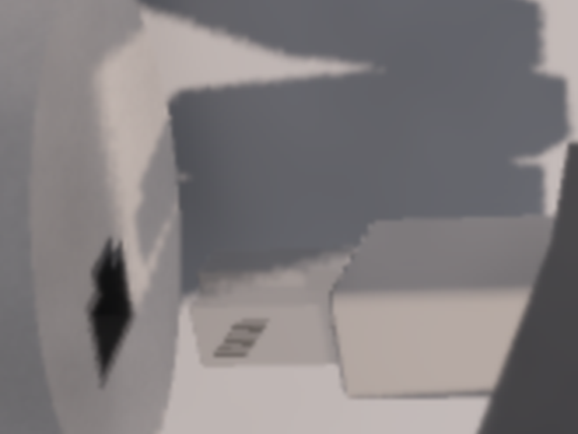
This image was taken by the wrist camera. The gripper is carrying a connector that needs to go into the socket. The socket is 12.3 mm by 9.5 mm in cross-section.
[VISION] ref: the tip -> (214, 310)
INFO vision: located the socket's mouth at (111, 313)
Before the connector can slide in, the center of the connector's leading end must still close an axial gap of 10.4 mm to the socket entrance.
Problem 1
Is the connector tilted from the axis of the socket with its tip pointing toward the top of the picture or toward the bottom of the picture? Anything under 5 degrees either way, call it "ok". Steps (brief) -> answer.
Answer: Tip at (214, 310)
30 mm back along its center line: (505, 303)
If it were straight, that would be at (510, 298)
The difference has a component of 4.4 px toward the bottom of the picture
At about 9.89 px/mm, that's 4.4 / 9.89 = 0.4 mm
Its tail end leans asin(0.4 / 30) = 1° that way, so its tip points toward the top of the picture
Answer: ok
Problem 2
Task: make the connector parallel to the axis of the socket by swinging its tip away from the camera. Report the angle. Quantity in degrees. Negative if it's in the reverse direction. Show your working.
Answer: If it were straight, the connector would be seen about 78° from end-on
It's seen about 68° from end-on
Its tail end leans 78 - 68 = 10° nearer to the camera, so its tip points further from the camera
Answer: -10
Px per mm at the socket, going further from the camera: 2.8
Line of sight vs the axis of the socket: 74 degrees
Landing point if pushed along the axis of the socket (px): (109, 314)
